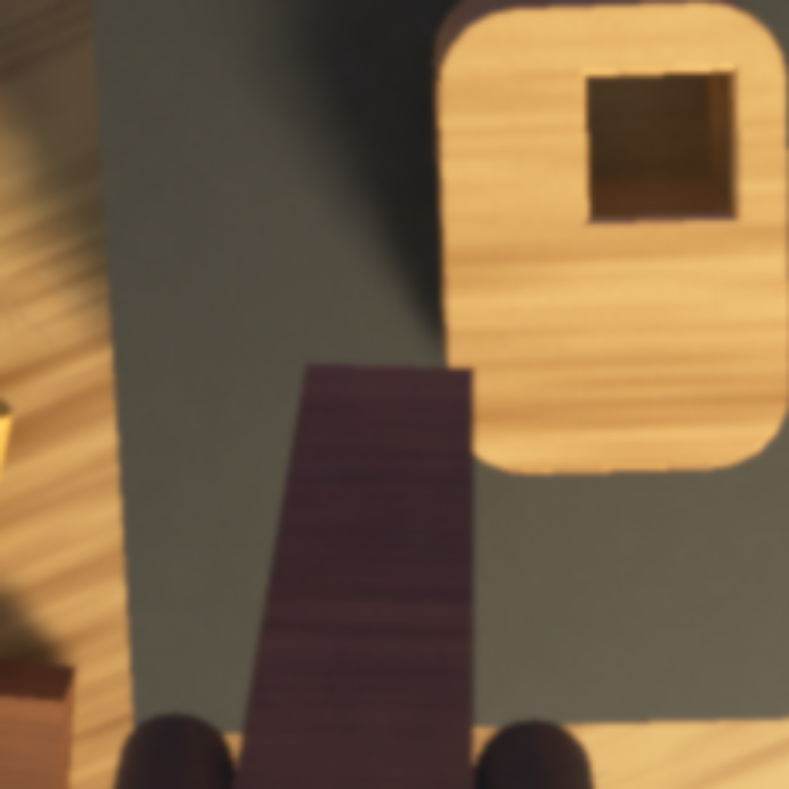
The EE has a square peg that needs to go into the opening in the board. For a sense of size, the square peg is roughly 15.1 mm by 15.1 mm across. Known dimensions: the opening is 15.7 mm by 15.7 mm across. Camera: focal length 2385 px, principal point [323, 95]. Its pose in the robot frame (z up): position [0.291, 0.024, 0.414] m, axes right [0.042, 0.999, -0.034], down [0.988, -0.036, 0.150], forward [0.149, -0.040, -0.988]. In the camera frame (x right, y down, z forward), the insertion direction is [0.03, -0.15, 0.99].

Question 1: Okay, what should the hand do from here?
Swing the square peg's rear end 8.0° up in the image, pivoting on its leading end. Roll it 3.0° counterclockwise, as seen from its rear end. Shift the square peg 28.6 mm right and 19.6 mm up in the image. Then guide it straight in.
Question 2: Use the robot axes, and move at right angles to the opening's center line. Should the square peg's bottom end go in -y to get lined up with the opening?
No
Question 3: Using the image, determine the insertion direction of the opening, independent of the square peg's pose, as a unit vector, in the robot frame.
[0.00, 0.00, -1.00]
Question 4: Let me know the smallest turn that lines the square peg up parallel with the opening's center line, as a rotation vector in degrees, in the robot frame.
[-2, -8, 0]
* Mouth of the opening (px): [659, 145]
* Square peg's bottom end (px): [388, 443]
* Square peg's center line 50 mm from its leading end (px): [364, 746]
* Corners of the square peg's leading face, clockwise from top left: [305, 363], [474, 368], [470, 521], [305, 516]
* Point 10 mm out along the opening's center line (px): [670, 162]
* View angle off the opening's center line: 11.5°
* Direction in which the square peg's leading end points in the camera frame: [0.06, -0.29, 0.96]
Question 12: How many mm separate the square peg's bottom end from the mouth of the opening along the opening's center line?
Unclear when looking along the axis: probably 29 to 56 mm. A side view would settle it.
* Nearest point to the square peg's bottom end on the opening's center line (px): [713, 232]
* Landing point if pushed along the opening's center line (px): [391, 321]
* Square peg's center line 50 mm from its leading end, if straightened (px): [383, 654]
